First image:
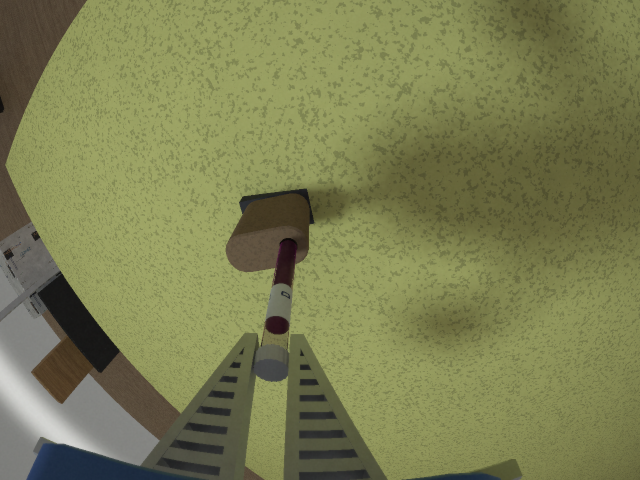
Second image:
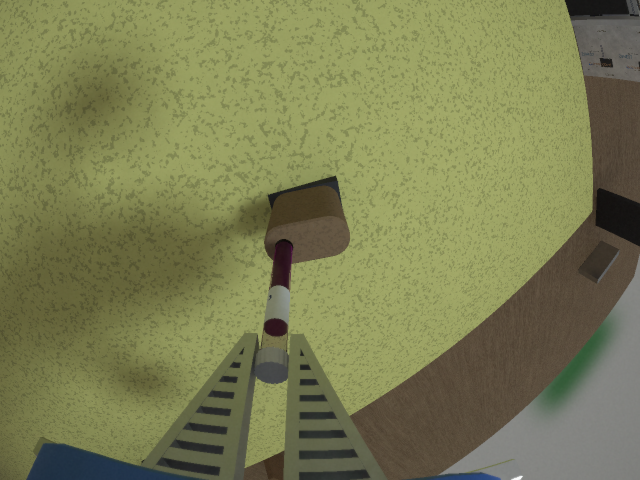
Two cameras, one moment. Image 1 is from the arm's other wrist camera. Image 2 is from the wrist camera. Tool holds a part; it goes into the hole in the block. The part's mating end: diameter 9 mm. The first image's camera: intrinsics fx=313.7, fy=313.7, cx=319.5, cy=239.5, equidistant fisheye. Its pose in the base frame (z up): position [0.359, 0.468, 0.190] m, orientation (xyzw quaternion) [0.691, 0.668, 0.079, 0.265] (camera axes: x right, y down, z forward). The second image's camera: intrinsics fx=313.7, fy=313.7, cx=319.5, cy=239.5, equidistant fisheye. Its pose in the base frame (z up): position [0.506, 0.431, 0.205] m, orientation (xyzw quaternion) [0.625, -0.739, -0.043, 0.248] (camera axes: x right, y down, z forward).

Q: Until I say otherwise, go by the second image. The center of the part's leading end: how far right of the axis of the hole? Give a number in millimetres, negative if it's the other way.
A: 0

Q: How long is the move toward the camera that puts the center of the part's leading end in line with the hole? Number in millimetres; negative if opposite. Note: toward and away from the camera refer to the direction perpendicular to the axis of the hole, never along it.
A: 0
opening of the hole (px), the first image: [288, 246]
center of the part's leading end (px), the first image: [288, 247]
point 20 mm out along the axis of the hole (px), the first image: [285, 265]
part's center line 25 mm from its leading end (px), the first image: [284, 272]
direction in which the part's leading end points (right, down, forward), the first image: [-0.02, -0.44, 0.90]
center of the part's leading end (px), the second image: [284, 248]
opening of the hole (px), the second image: [284, 247]
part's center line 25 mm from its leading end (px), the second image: [281, 274]
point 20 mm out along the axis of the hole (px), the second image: [281, 267]
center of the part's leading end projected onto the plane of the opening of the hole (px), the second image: [284, 247]
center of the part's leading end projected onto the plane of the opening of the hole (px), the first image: [288, 246]

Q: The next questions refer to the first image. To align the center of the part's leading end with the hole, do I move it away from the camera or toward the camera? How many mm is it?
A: 0 mm
